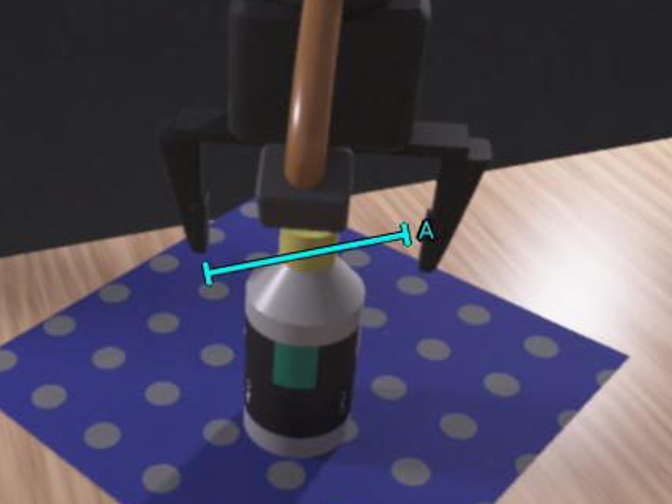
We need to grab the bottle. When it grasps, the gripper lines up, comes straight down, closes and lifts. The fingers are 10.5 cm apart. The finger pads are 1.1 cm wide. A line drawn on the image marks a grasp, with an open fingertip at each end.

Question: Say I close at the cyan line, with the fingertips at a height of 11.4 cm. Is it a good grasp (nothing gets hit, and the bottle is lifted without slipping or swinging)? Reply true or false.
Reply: true
